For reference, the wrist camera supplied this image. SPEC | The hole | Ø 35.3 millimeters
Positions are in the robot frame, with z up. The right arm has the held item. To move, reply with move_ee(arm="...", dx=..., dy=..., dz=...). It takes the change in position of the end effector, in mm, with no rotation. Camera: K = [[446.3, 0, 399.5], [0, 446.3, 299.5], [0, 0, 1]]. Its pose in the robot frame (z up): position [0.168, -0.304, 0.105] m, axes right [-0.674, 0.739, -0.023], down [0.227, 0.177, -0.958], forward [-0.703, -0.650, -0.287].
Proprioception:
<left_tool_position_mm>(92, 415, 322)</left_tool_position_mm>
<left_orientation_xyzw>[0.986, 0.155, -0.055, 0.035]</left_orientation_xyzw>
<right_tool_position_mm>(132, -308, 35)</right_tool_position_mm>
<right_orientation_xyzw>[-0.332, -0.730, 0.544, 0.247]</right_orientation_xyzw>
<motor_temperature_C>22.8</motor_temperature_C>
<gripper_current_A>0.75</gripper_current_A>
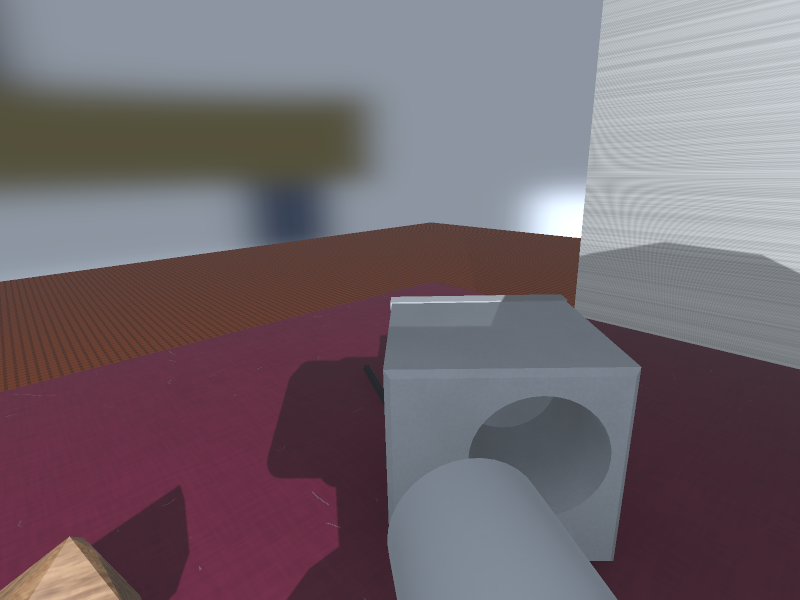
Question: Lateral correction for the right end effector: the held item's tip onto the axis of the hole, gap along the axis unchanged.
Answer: move_ee(arm="right", dx=-13, dy=15, dz=1)
